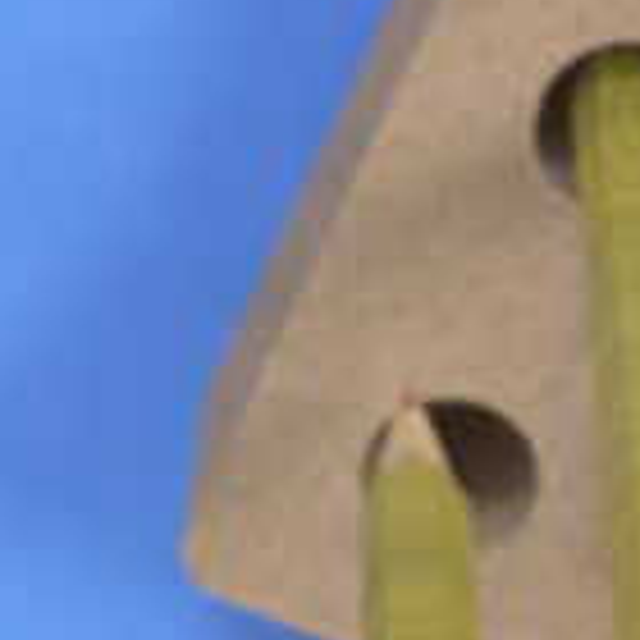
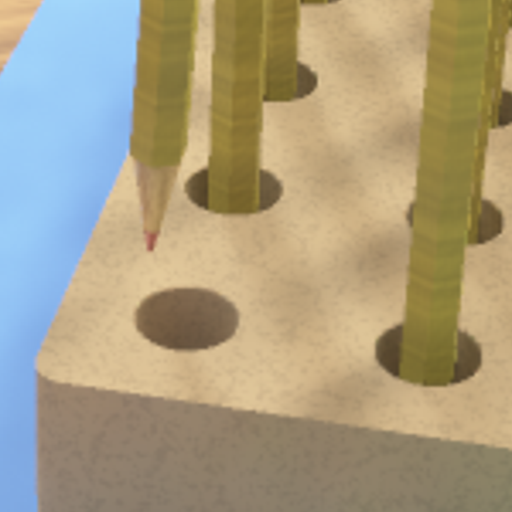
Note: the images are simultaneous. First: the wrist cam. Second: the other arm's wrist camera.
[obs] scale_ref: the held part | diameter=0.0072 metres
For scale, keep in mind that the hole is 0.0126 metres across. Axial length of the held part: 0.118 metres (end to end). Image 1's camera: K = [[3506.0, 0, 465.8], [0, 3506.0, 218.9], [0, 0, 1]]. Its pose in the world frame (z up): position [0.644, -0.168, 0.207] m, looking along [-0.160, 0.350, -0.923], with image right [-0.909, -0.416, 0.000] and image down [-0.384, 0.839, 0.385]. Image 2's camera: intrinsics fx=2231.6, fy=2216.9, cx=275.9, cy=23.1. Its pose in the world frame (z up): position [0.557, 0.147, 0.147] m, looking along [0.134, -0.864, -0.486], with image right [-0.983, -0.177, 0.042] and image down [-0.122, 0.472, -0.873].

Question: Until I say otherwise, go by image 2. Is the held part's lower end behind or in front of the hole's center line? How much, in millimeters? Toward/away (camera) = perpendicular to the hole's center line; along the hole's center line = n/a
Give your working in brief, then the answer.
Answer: Image 2: leading end at (150, 250), hole at (186, 317)
Image 1: leading end at (408, 394), hole at (449, 480)
Let g be the gap along the axis, d the offset away from image 2's camera, and s the offset to the right in image 2
s ≈ -4.6 mm
In image 2 it looks 8.0 mm out along the axis: 0.8 g + 0.6 d + 0.01 s = 8.0
In image 1 it looks -5.9 mm out along the axis: 0.45 g - 0.87 d + 0.19 s = -5.9
Solving: g = 4.1 mm, d = 7.9 mm
Answer: behind, 7.9 mm

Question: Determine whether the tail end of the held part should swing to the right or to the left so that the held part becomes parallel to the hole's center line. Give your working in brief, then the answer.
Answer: Leading end at (150, 250)
30 mm back along its center line: (166, 45)
If it were straight, that would be at (154, 38)
The difference has a component of 12.8 px to the right
At about 8.7 px/mm, that's 12.8 / 8.7 = 1.5 mm
Its tail end leans asin(1.5 / 30) = 3° that way, so its leading end points to the left
Answer: left

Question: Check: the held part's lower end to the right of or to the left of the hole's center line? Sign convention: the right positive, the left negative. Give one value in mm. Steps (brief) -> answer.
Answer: Leading end at (150, 250), hole at (186, 317)
Gap along the axis ≈ 4.2 mm
Pushed straight in, it lands at (149, 278)
Its miss has a component of 38.0 px to the left
Scale that way ≈ 8.25 px/mm
Offset = 38.0 / 8.25 = 4.6 mm
Answer: -4.6

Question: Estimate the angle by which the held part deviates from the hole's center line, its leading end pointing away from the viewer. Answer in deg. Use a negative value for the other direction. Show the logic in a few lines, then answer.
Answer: Leading end at (150, 250)
30 mm back along its center line: (166, 45)
If it were straight, that would be at (154, 38)
The difference has a component of 6.6 px toward the viewer
At about 4.27 px/mm, that's 6.6 / 4.27 = 1.5 mm
Its tail end leans asin(1.5 / 30) = 3° that way, so its leading end points away from the viewer
Answer: 3
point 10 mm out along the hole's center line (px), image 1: (448, 547)
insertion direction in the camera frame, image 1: [0.00, -0.39, 0.92]
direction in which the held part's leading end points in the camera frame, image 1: [-0.04, -0.44, 0.90]
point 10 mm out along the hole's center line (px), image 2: (188, 249)
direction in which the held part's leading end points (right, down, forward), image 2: [-0.09, 0.84, 0.53]
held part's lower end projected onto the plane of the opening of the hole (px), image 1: (409, 368)
